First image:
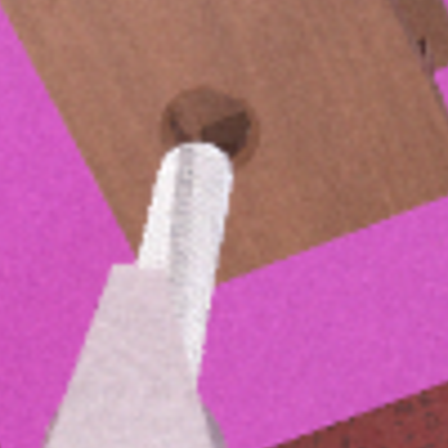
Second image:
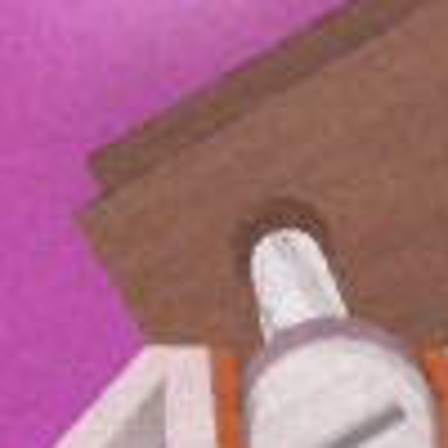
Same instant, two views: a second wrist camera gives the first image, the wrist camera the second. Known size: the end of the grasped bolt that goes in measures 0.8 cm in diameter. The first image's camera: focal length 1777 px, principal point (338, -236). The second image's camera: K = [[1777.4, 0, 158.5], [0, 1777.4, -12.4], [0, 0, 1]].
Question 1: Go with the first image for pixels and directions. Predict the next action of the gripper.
It's lined up and straight, so push it straight in.
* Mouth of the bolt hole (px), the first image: (209, 131)
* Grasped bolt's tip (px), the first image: (196, 172)
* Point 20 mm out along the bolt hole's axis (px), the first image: (190, 222)
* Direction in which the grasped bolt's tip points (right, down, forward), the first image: [0.03, -0.26, 0.96]
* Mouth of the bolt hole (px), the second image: (281, 248)
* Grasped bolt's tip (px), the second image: (286, 264)
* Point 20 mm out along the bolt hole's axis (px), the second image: (295, 294)
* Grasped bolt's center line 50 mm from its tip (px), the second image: (334, 418)
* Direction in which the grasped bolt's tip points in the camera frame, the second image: [0.00, -0.08, 1.00]
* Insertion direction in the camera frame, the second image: [0.00, -0.08, 1.00]
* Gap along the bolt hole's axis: 0.0094 m
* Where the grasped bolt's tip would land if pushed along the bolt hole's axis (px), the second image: (280, 244)
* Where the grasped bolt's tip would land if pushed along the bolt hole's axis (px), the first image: (205, 132)
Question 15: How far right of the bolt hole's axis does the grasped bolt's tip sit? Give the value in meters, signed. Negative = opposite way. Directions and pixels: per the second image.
-0.0001
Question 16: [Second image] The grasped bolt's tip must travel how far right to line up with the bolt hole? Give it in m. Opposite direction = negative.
0.0001
